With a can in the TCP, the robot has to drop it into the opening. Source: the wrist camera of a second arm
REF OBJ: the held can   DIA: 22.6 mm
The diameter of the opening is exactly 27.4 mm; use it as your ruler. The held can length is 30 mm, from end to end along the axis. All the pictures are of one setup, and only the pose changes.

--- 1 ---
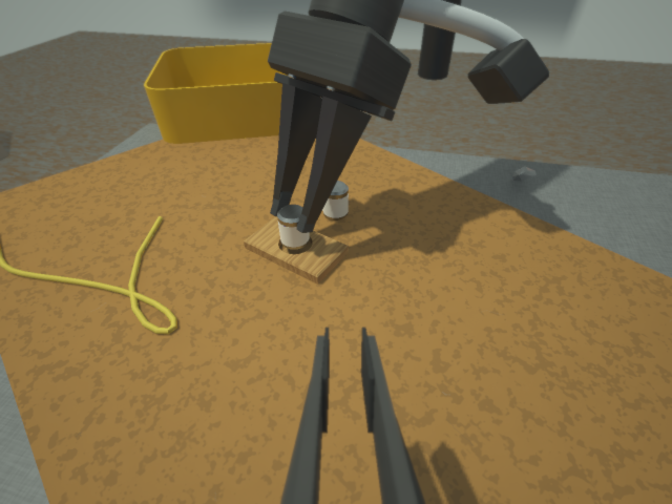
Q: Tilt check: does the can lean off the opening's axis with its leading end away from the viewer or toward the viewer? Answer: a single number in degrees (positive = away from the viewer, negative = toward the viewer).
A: 0
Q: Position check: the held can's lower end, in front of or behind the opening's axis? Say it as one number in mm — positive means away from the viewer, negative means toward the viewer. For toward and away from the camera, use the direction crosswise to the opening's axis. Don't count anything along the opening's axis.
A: 0
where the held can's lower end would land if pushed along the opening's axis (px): x=295, y=242
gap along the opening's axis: 1 mm

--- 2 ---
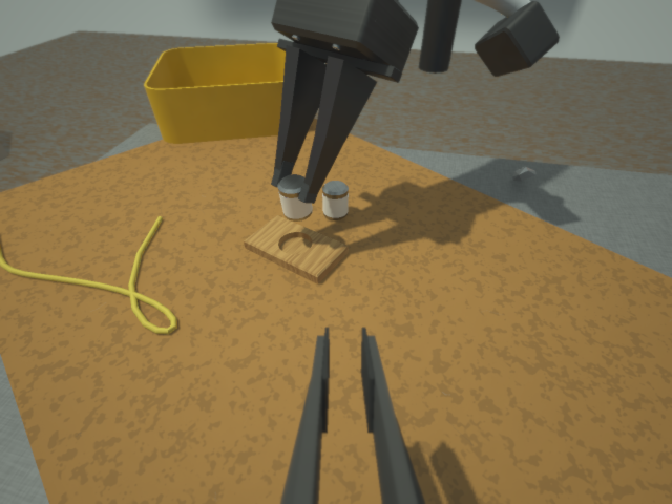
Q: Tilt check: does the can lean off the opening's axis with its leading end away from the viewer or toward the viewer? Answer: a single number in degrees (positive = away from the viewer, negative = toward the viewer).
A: +4
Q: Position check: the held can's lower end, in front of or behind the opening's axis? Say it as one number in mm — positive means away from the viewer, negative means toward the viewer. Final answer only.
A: +9
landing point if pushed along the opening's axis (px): x=300, y=234
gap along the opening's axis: 21 mm

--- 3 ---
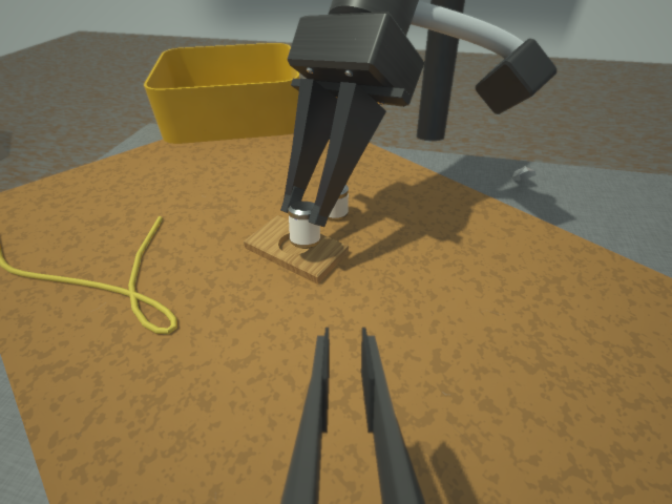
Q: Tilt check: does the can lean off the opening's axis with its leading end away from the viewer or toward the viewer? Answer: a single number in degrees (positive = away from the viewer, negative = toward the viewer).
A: -13
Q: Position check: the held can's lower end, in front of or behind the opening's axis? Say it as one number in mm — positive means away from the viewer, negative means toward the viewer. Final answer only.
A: -14
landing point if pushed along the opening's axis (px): x=306, y=253
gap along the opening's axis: 11 mm

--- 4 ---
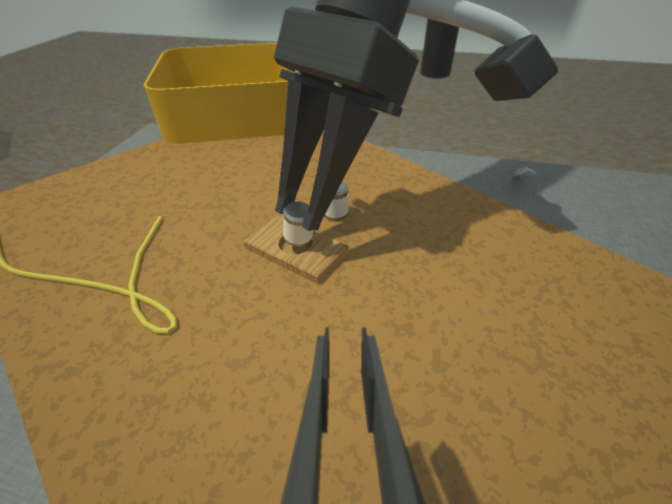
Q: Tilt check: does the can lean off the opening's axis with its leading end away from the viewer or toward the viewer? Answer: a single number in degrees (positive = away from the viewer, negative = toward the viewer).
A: +6
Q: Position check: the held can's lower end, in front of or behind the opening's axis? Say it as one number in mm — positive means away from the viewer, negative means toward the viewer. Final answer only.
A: +1
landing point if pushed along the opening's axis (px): x=298, y=241
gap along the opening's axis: 4 mm

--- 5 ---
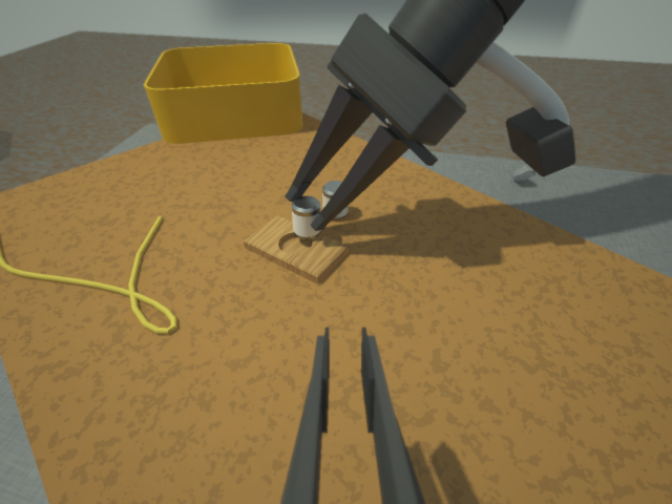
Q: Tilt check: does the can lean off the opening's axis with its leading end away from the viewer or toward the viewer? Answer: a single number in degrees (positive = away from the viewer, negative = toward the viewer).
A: -1
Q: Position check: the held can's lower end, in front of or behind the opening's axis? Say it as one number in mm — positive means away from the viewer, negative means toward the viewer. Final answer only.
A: +11
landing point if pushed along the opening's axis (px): x=307, y=233
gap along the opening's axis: 0 mm

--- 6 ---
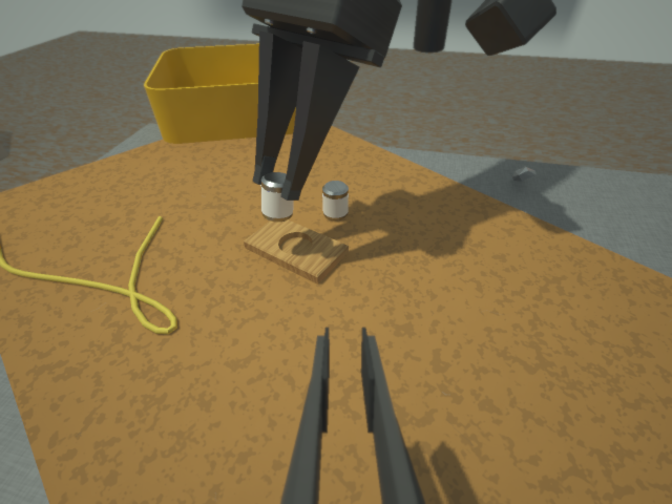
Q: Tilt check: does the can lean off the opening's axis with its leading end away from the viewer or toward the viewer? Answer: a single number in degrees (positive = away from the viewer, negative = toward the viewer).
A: -6
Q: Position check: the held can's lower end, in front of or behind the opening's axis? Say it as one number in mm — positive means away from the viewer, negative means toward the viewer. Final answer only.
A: -3
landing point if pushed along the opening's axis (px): x=281, y=247
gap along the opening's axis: 31 mm

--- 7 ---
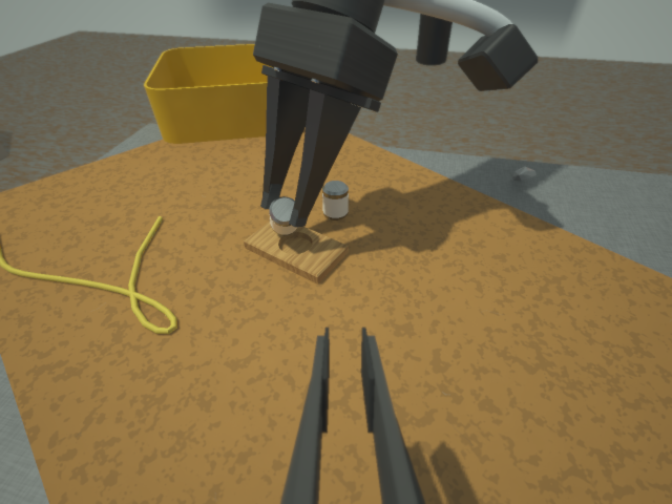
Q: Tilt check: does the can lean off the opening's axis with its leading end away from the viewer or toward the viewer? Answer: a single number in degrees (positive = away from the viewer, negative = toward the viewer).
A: +33
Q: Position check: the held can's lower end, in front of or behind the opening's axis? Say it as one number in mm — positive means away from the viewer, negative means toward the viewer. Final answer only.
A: +17
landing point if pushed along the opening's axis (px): x=285, y=230
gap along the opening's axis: 8 mm

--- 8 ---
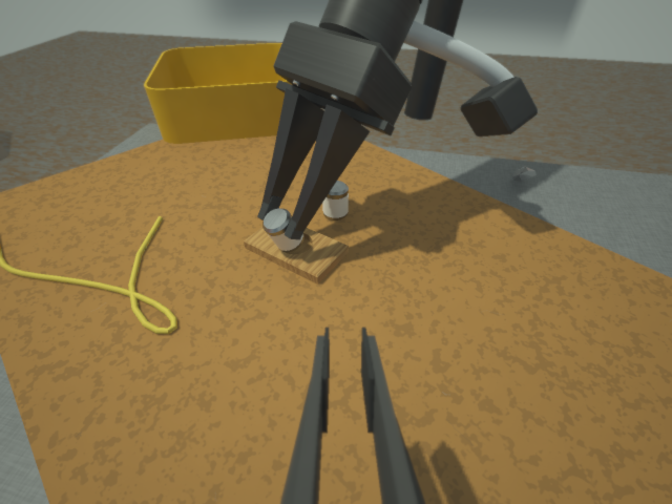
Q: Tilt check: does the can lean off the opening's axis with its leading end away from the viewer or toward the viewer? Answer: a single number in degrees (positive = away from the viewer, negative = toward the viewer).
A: +10
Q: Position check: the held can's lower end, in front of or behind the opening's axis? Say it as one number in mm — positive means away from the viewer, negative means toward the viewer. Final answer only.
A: -2
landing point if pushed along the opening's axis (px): x=292, y=245
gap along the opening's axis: 4 mm
